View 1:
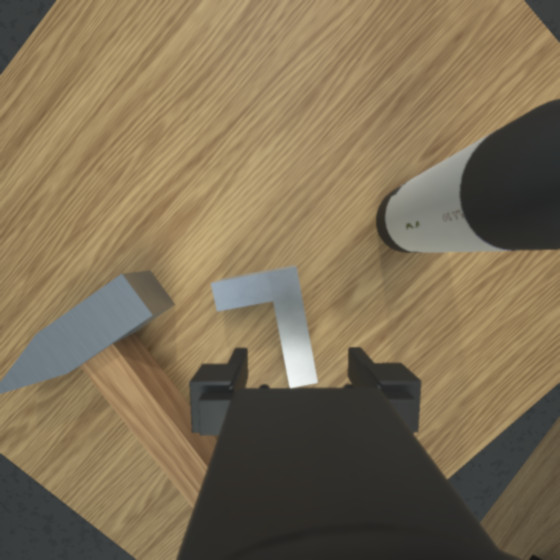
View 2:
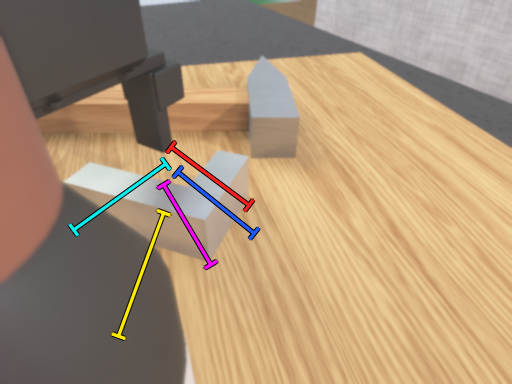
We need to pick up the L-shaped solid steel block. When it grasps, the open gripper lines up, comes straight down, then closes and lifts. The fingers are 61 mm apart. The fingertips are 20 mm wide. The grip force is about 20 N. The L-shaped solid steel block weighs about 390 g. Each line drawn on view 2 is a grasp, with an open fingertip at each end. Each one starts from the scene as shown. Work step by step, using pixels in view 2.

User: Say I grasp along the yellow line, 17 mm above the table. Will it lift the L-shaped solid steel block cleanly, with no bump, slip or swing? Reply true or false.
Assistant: Open fingertips: [118, 336] and [163, 212]
Way in: a finger hits the bottle at [36, 195].
Answer: false

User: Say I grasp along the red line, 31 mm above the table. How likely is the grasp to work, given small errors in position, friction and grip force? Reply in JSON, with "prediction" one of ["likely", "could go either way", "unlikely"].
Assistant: Open fingertips: [171, 147] and [249, 205]
Way in: clear.
Between the pads: nothing. They close 4 mm short of it.
Answer: {"prediction": "unlikely"}
